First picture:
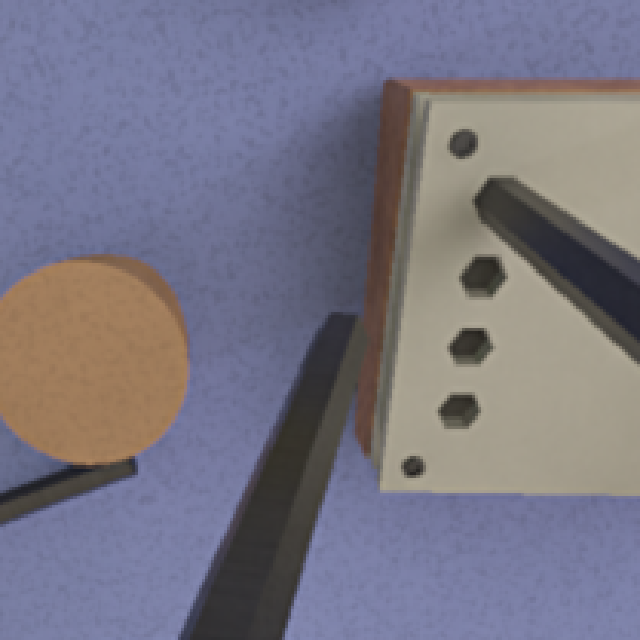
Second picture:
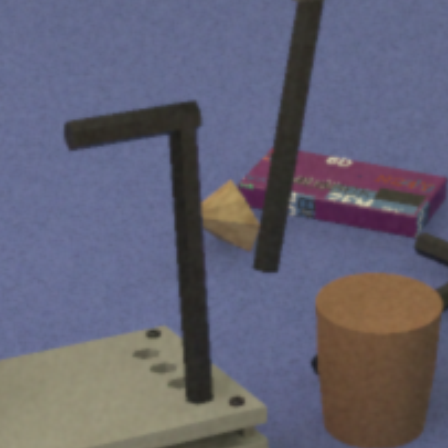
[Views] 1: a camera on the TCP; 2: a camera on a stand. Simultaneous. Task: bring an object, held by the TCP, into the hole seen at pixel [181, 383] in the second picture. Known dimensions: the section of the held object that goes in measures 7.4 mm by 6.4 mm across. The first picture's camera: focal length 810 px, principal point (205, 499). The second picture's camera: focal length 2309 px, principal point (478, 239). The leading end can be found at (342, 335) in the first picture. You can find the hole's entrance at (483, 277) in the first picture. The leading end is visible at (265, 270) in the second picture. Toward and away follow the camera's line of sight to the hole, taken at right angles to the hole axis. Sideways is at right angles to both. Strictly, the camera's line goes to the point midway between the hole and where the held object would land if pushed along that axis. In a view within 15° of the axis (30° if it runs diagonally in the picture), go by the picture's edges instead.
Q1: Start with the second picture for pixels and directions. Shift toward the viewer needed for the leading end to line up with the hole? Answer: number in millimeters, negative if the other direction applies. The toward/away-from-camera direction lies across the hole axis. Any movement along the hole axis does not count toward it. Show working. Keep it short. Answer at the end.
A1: The second picture: leading end at (265, 270), hole at (181, 383)
The first picture: leading end at (342, 335), hole at (483, 277)
Let g be the gap along the axis, d the offset away from the second picture's camera, and s the offset to the right in the second picture
s ≈ 23.0 mm
In the second picture it looks 27.1 mm out along the axis: 0.93 g + 0.38 d - 0.01 s = 27.1
In the first picture it looks -17.8 mm across the axis (right is positive): -0.93 d - 0.36 s = -17.8
Solving: g = 25.2 mm, d = 10.2 mm
Answer: 10.2
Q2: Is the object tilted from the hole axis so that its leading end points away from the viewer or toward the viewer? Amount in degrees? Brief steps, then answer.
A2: If it were straight, the object would be seen about 70° from end-on
It's seen about 77° from end-on
Its back end leans 77 - 70 = 7° away from the viewer, so its leading end points toward the viewer
Answer: toward, 7°
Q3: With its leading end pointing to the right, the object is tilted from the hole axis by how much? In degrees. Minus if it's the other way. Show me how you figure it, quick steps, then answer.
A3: Leading end at (265, 270)
50 mm back along its center line: (297, 78)
If it were straight, that would be at (255, 80)
The difference has a component of 42.8 px to the right
At about 4.0 px/mm, that's 42.8 / 4.0 = 10.7 mm
Its back end leans asin(10.7 / 50) = 12° that way, so its leading end points to the left
Answer: -12
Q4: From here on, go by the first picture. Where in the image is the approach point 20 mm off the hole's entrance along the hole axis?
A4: (520, 319)
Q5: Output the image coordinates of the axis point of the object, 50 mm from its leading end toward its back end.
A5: (265, 543)
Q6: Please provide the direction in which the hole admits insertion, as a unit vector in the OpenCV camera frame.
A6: [0.03, -0.53, 0.85]
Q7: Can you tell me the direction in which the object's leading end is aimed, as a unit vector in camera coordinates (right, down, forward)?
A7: [0.27, -0.52, 0.81]
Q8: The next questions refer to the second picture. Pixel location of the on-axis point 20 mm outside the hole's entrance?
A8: (176, 309)
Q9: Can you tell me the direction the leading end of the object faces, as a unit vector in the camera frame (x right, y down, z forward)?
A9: [-0.18, 0.96, 0.20]
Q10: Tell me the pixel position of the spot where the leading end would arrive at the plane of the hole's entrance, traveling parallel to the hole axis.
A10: (270, 362)
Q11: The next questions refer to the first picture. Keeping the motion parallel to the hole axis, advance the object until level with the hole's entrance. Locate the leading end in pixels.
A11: (325, 279)
